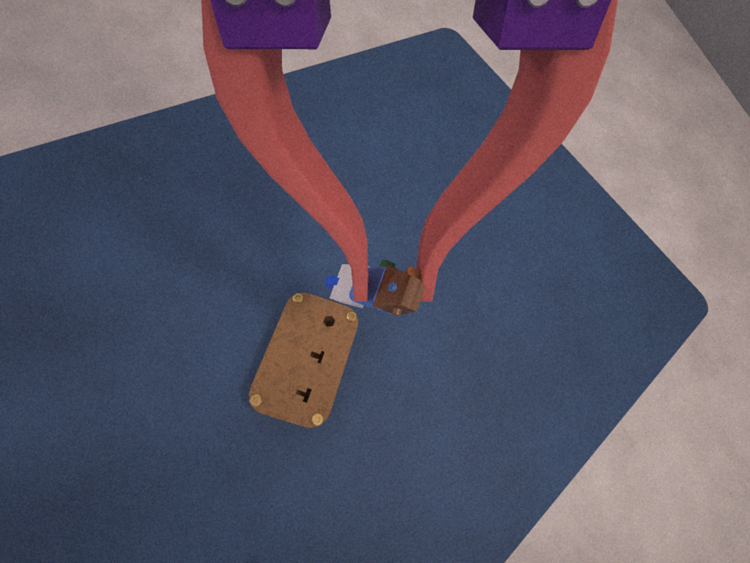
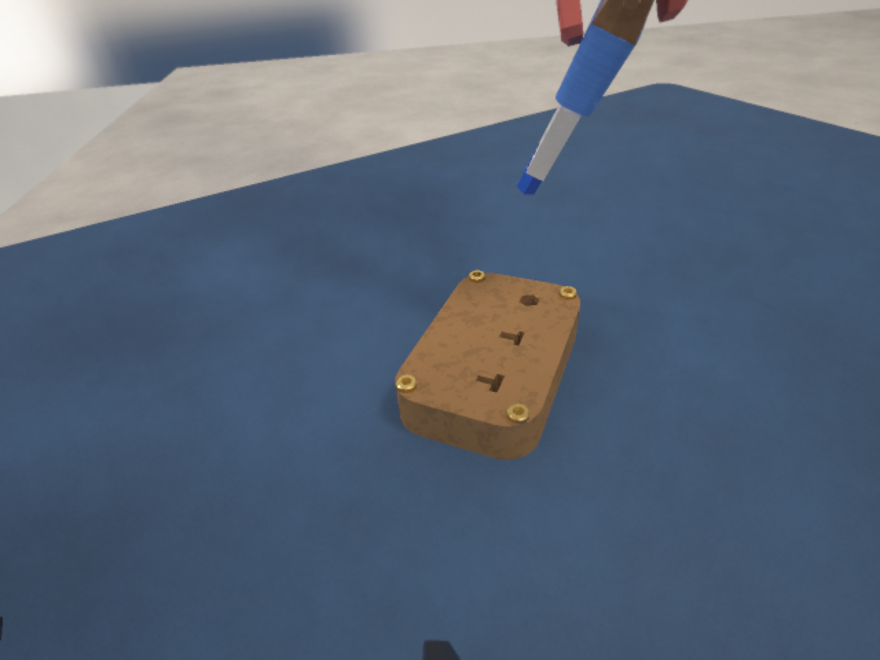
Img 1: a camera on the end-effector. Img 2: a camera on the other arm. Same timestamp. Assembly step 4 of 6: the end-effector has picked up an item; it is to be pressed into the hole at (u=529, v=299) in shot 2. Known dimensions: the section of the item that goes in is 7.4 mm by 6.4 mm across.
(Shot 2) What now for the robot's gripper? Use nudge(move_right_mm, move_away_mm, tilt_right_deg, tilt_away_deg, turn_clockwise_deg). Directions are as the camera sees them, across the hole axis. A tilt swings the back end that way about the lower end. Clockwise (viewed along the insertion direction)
nudge(2.9, -10.9, -20, 22, 3)

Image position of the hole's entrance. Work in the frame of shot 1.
(329, 320)

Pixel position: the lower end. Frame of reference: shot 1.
(330, 281)

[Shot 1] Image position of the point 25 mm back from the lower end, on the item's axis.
(351, 284)

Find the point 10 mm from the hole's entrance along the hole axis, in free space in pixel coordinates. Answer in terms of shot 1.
(330, 316)

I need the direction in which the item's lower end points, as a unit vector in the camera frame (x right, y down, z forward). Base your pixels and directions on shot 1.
[-0.50, -0.06, 0.86]

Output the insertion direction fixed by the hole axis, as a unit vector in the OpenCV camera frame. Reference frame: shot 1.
[-0.21, 0.36, 0.91]

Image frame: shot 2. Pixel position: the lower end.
(526, 187)

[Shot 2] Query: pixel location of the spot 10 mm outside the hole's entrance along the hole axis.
(530, 276)

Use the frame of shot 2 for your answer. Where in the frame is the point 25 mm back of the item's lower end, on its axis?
(558, 130)

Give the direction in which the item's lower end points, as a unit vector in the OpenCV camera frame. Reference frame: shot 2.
[-0.23, 0.44, 0.87]

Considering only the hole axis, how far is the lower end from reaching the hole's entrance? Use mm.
38.0 mm

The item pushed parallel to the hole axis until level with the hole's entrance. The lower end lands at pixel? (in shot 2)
(522, 282)

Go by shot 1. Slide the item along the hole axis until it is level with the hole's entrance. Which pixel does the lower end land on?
(326, 303)
